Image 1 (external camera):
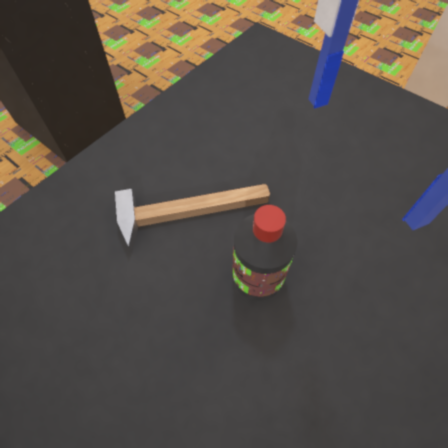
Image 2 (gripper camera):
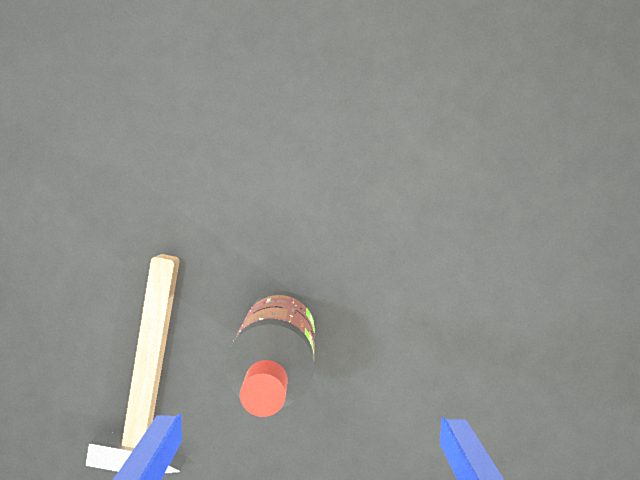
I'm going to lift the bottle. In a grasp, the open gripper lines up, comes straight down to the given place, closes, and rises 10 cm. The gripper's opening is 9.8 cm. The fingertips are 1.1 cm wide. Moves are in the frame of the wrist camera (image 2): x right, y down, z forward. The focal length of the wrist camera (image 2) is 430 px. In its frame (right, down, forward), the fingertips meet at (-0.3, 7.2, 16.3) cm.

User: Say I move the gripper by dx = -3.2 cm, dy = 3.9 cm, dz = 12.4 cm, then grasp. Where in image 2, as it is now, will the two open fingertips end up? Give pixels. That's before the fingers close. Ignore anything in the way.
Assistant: (193, 404) and (340, 406)

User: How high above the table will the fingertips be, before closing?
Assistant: 11.5 cm

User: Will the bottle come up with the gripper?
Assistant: No.
